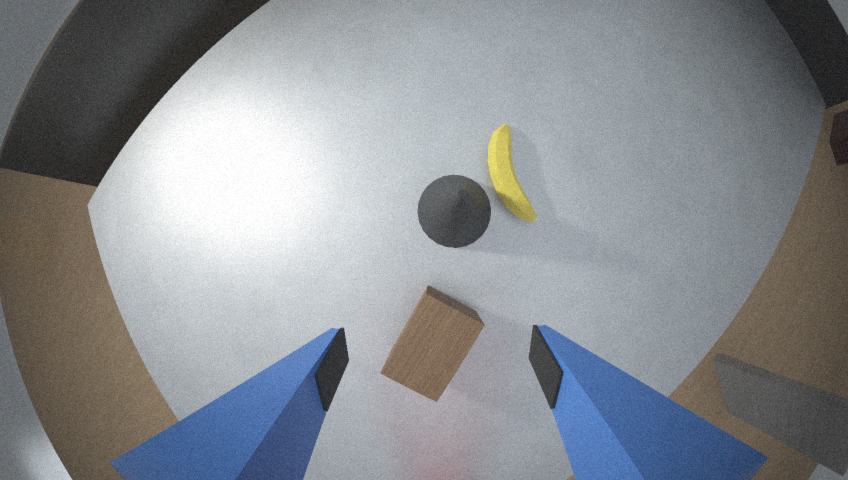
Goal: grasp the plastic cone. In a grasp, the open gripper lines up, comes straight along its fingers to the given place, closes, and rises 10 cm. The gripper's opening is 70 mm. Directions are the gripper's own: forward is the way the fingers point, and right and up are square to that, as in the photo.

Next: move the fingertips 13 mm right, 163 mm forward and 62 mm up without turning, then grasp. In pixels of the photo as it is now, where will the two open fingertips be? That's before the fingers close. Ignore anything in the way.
[409, 169] and [493, 168]

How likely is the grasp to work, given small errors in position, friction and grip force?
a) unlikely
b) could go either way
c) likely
a
